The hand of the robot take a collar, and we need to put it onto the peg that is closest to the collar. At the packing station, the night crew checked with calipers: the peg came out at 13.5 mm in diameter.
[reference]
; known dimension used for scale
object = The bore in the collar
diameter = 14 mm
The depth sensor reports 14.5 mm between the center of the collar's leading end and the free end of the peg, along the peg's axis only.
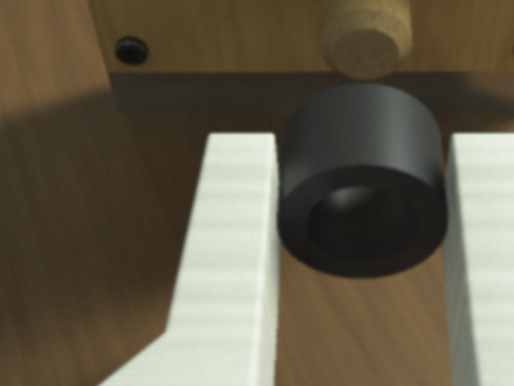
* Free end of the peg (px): (365, 54)
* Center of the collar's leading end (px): (360, 143)
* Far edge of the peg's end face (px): (365, 79)
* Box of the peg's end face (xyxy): [332, 28, 399, 79]
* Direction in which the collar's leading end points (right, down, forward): [-0.01, -0.73, 0.68]
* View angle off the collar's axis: 43 degrees
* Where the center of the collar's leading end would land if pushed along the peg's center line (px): (359, 70)

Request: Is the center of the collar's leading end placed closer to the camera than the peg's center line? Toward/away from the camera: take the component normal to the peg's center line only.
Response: No

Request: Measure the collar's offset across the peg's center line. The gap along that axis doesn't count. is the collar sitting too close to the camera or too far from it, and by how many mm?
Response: too far from the camera, 3 mm

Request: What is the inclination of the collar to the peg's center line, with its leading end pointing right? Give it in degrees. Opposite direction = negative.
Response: 0

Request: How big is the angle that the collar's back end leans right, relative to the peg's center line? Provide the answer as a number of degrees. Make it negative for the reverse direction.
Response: 0

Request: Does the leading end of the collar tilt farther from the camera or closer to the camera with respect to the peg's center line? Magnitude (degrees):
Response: Farther, 4 degrees

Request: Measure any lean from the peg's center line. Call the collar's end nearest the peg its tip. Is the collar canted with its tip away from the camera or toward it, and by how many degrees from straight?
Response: Tip away from the camera, 4°
